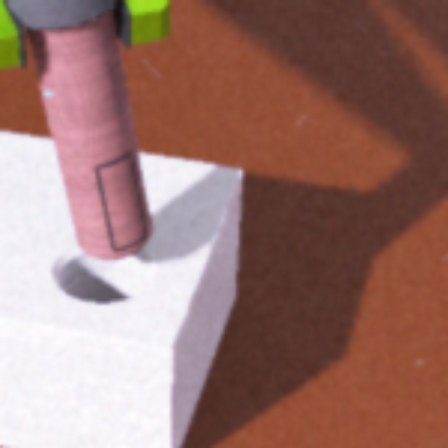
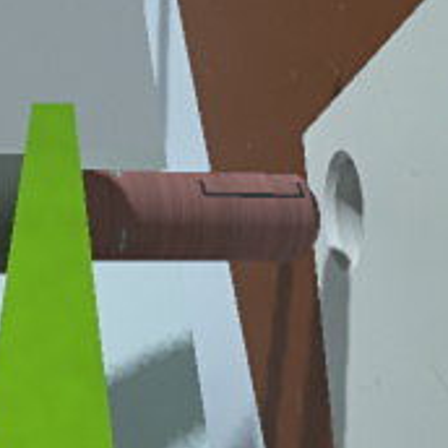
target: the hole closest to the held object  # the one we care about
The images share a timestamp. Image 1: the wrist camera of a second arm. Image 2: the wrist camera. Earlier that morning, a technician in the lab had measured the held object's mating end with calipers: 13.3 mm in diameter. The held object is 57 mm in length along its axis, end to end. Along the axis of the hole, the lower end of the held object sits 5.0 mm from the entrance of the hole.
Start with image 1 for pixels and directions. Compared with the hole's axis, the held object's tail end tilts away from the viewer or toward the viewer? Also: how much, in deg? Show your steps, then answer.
If it were straight, the held object would be seen about 54° from end-on
It's seen about 59° from end-on
Its tail end leans 59 - 54 = 5° away from the viewer, so its tip points toward the viewer
So: away, 5°
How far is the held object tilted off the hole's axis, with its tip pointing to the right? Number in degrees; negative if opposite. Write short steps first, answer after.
Tip at (117, 246)
30 mm back along its center line: (81, 76)
If it were straight, that would be at (114, 80)
The difference has a component of 32.4 px to the left
At about 6.45 px/mm, that's 32.4 / 6.45 = 5.0 mm
Its tail end leans asin(5.0 / 30) = 10° that way, so its tip points to the right
So: 10
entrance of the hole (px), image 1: (103, 270)
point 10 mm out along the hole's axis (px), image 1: (101, 221)
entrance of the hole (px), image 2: (342, 209)
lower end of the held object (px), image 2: (305, 218)
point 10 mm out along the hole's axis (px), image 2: (276, 209)
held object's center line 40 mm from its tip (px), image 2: (47, 214)
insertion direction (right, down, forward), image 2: [1.00, 0.00, 0.00]
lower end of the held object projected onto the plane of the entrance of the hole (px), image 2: (338, 218)
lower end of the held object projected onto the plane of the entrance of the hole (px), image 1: (117, 270)
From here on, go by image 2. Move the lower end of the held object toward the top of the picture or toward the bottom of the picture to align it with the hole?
up
